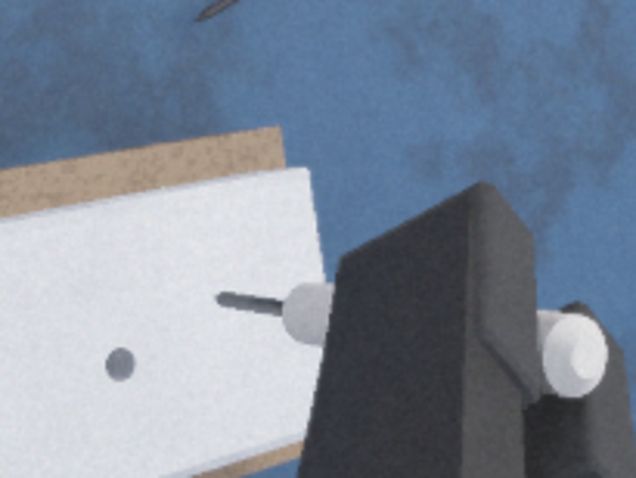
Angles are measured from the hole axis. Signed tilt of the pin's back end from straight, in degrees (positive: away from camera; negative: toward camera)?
-5.1°
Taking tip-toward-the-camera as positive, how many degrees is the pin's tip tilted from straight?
-5.1 degrees
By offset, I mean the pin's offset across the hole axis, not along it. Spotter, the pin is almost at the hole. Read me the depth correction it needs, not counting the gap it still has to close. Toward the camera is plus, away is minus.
-3.7 mm
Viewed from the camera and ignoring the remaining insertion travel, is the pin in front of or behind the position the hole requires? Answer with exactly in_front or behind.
in_front
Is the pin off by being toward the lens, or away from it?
Toward the lens, 3.7 mm.
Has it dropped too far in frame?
No
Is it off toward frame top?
Yes
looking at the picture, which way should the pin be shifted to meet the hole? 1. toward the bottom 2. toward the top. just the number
1
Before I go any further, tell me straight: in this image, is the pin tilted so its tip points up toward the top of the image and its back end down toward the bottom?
Yes
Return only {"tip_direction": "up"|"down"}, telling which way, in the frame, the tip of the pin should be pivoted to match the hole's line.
{"tip_direction": "down"}
